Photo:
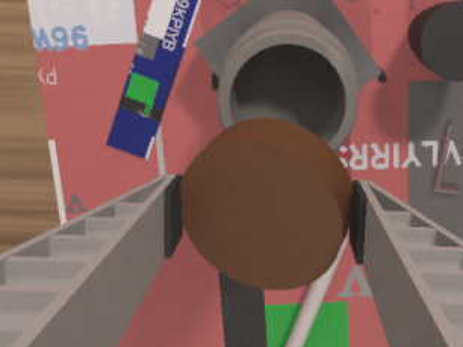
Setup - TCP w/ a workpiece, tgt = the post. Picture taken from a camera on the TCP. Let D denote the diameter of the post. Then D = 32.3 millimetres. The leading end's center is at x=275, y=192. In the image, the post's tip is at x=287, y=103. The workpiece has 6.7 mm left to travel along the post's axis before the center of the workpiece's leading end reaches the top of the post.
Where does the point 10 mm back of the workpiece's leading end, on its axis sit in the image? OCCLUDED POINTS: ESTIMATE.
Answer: x=260, y=215
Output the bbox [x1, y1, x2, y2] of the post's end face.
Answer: [219, 33, 355, 169]
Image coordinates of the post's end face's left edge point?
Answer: x=219, y=103
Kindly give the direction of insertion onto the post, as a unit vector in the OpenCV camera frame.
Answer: [0.00, -0.26, 0.97]
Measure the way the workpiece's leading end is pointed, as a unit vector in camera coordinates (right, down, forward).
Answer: [0.30, -0.45, 0.84]
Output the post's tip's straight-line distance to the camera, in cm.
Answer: 14.6 cm
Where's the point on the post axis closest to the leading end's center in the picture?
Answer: x=287, y=108
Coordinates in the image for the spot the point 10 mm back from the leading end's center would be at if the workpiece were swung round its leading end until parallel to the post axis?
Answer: x=274, y=206
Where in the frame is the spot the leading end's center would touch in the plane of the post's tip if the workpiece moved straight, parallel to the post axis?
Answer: x=275, y=184
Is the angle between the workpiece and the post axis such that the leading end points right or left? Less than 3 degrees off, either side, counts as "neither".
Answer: Right
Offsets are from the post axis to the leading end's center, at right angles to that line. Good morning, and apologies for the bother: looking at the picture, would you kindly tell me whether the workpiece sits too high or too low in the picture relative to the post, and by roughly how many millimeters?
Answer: Too low, by 19 mm
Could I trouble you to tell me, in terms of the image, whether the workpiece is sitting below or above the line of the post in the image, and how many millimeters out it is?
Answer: Below, 19 mm
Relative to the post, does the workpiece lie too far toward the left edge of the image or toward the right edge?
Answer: It lies too far toward the left edge.
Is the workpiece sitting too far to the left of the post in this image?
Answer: Yes
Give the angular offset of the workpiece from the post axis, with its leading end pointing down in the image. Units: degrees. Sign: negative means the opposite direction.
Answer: -12
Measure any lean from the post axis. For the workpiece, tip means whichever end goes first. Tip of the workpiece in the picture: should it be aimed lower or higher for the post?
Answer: lower
